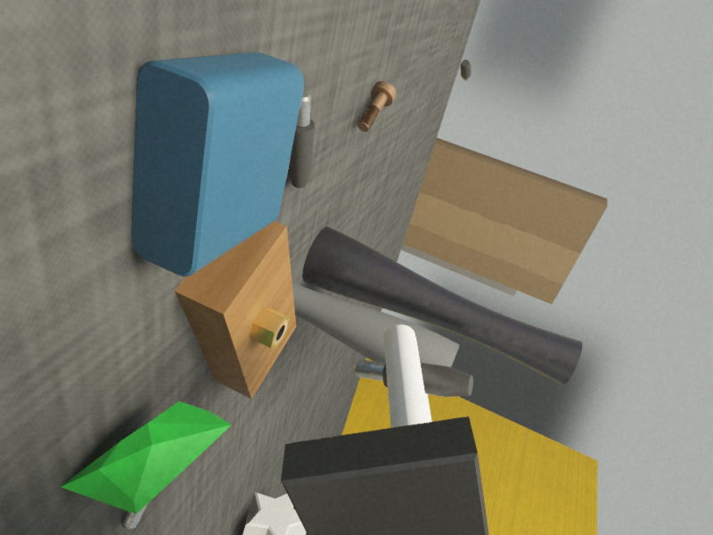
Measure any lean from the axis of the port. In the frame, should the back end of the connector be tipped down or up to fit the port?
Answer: down
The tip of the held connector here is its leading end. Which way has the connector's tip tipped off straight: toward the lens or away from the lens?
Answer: Away from the lens, by 18°.
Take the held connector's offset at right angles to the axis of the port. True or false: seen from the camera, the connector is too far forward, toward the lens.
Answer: True
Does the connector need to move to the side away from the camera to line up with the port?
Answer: Yes
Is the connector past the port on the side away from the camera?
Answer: No
